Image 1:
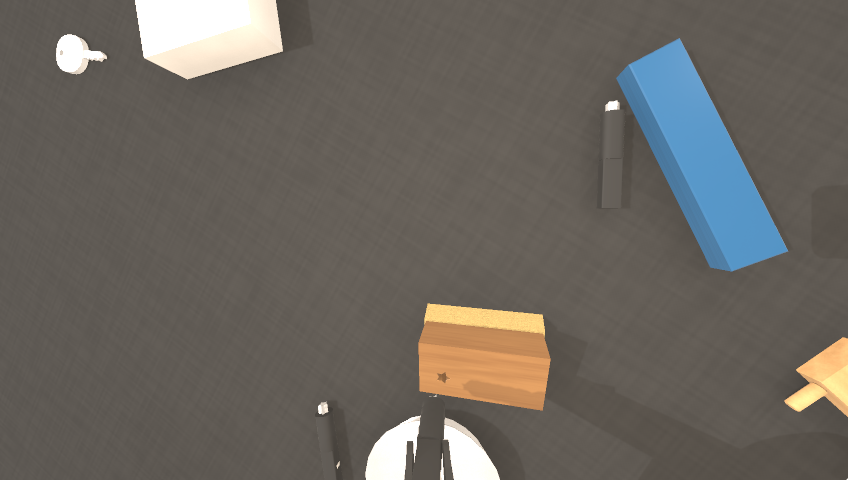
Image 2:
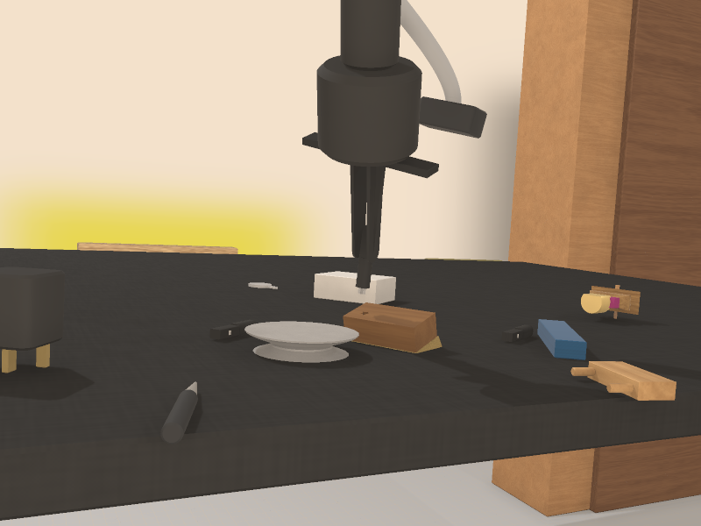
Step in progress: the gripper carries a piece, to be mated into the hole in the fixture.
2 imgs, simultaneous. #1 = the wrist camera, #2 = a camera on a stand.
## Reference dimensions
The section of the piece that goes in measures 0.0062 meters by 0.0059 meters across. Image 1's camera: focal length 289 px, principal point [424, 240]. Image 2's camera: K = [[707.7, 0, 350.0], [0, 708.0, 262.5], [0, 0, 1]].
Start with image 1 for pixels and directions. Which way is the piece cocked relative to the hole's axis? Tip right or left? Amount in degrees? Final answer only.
4° left
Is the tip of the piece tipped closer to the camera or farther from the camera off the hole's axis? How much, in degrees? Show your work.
Tip at [434, 400]
30 mm back along its center line: [429, 448]
If it were straight, that would be at [421, 462]
The difference has a component of 12.5 px closer to the camera
At about 1.73 px/mm, that's 12.5 / 1.73 = 7.2 mm
Its tail end leans asin(7.2 / 30) = 14° that way, so its tip points farther from the camera
So: 14° farther
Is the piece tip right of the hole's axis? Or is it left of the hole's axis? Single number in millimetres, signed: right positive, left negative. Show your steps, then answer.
Tip at [434, 400], hole at [442, 377]
Gap along the axis ≈ 16.1 mm
Pushed straight in, it lands at [439, 375]
Its miss has a component of 3.8 px left
Scale that way ≈ 1.85 px/mm
Offset = 3.8 / 1.85 = 2.1 mm
So: -2.1
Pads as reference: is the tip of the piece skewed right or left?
Right
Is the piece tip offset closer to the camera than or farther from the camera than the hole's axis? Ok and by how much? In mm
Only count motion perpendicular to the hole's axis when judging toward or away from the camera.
0.7 mm closer
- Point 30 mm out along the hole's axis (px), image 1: [433, 427]
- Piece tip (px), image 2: [361, 293]
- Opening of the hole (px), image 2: [364, 313]
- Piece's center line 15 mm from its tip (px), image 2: [364, 275]
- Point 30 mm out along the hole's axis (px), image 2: [361, 277]
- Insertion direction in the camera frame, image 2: [0.10, 0.95, 0.29]
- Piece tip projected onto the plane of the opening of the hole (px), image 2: [363, 312]
